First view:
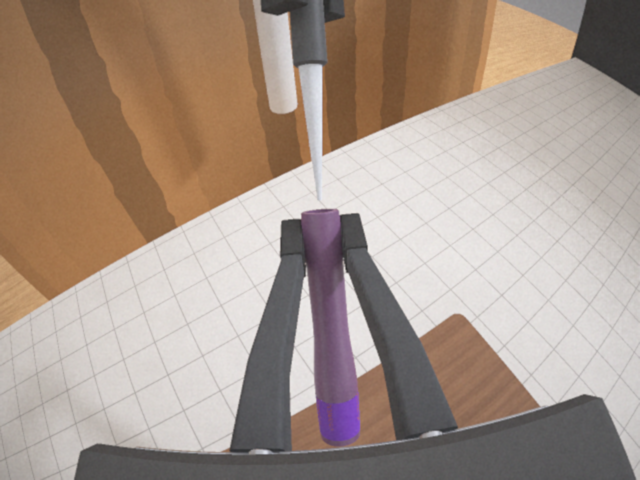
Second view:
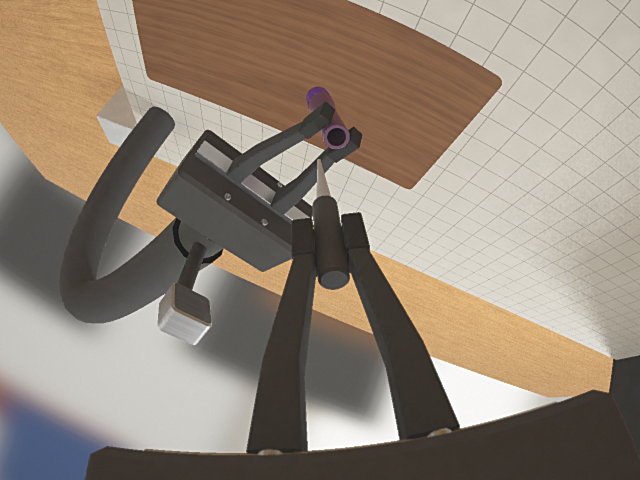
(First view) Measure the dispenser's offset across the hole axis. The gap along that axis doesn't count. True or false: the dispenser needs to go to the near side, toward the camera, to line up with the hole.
False
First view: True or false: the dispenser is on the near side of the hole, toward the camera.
True
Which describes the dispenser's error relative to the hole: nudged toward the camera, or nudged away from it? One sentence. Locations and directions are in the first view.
It's nudged toward the camera.
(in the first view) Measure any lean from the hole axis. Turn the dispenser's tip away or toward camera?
toward
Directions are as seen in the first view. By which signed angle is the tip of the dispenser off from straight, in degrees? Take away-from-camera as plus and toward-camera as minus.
+5°
